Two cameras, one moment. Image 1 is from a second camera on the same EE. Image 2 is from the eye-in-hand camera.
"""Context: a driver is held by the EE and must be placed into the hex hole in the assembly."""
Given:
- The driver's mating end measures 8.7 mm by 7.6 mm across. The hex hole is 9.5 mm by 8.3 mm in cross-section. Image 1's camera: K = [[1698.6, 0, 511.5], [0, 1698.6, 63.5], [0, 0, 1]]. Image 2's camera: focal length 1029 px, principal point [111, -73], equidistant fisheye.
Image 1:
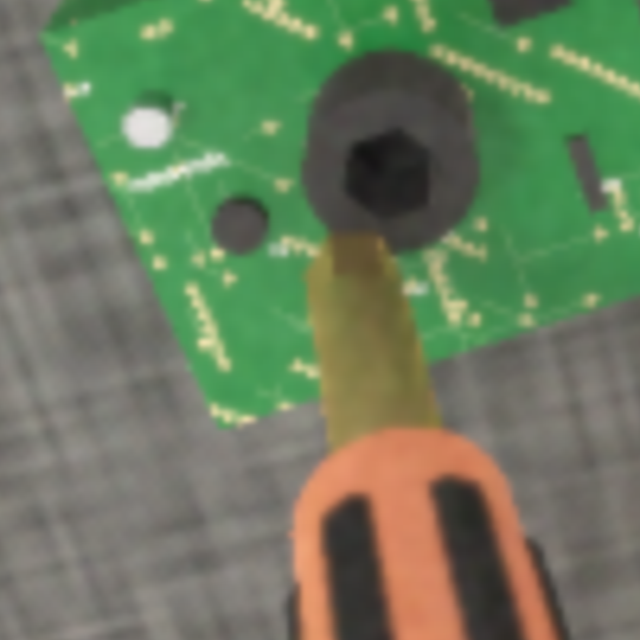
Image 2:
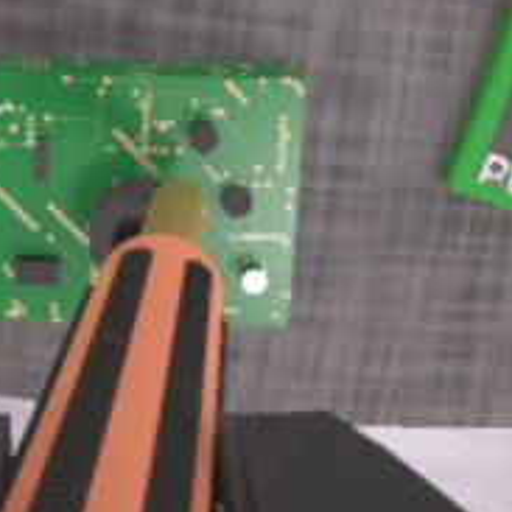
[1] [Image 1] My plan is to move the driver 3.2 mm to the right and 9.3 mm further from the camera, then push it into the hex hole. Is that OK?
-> Not yet. That move goes the wrong way. Tilt the driver's tail end 6.4 deg to the left and 2.3 deg further from the camera, pivoting on its leading end. Turn it 18.4 deg anticlockwise, as seen from its tail end. Shift the driver 3.2 mm to the right and 9.3 mm nearer to the camera. Then guide it straight in.
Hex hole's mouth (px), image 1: [390, 174]
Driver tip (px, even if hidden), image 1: [351, 268]
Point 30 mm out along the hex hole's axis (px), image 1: [388, 338]
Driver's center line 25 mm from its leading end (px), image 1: [379, 402]
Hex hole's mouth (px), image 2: [137, 241]
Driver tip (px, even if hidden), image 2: [179, 200]
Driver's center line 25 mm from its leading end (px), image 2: [168, 248]
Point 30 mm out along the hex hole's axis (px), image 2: [142, 310]
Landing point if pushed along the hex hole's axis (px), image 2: [179, 199]
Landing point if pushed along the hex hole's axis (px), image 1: [352, 265]

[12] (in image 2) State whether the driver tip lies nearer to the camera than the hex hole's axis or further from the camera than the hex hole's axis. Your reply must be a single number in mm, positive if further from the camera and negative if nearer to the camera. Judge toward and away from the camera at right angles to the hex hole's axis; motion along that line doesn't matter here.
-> -6.2

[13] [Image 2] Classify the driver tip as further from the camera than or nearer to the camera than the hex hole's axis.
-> Nearer

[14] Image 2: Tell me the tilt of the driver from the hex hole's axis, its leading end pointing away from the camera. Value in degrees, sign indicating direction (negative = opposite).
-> 1.4
